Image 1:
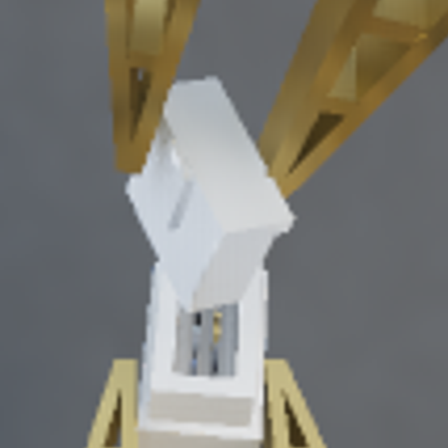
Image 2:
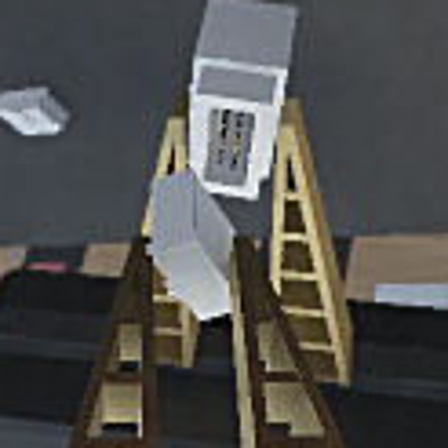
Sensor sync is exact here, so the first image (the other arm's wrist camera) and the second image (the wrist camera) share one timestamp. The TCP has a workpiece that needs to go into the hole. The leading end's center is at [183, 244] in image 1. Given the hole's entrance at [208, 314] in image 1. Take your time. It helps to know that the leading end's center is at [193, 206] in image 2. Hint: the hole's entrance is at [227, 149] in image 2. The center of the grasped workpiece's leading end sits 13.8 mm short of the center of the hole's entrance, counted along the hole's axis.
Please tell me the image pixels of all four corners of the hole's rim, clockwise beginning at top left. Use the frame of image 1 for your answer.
[182, 253], [242, 258], [236, 379], [171, 374]

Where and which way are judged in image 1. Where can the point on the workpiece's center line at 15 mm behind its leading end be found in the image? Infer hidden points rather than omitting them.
[219, 154]

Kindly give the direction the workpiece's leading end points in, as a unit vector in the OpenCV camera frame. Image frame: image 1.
[-0.20, 0.50, 0.84]

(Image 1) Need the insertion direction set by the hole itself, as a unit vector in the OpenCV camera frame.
[0.01, 0.52, 0.85]

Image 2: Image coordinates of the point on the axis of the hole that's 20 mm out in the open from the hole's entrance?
[210, 238]

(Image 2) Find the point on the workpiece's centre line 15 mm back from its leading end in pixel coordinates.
[198, 280]

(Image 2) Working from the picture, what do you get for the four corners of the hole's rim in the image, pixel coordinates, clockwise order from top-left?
[209, 106], [256, 113], [244, 188], [201, 181]

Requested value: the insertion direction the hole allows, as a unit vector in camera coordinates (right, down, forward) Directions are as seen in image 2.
[0.19, -0.77, 0.61]

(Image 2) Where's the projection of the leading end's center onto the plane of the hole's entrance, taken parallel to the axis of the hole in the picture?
[206, 147]

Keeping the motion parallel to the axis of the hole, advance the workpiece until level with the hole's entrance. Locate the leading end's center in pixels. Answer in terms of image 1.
[178, 314]

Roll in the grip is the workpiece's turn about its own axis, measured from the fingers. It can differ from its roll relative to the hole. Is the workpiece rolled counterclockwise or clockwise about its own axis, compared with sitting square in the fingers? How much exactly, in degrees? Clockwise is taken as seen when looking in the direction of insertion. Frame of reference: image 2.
Counterclockwise, 28°

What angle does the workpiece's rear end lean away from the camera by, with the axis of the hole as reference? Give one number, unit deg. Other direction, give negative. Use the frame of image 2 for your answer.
-1

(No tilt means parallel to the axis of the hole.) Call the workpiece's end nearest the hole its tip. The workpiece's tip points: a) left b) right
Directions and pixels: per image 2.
a

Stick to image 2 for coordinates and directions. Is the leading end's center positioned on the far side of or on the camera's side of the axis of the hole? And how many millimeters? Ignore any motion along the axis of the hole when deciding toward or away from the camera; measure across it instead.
Far side, 0.6 mm

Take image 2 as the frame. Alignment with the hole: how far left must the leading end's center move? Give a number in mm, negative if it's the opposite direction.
-3.6

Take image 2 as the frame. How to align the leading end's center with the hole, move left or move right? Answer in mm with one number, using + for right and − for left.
3.6

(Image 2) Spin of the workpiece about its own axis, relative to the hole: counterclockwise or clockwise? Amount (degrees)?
Counterclockwise, 28°
